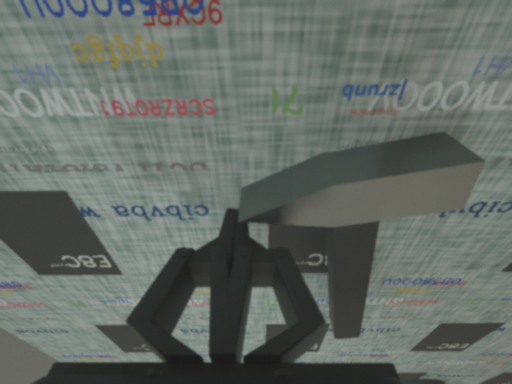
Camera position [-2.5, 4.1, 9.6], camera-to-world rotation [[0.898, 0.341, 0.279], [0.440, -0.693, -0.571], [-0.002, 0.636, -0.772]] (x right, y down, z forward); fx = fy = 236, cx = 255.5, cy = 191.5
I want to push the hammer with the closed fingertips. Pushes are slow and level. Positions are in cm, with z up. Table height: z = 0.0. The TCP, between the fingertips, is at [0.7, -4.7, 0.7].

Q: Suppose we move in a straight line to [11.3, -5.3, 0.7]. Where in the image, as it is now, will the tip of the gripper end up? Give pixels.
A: [376, 274]

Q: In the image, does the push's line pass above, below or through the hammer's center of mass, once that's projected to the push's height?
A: Below it

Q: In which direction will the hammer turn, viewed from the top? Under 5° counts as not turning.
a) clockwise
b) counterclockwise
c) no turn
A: b
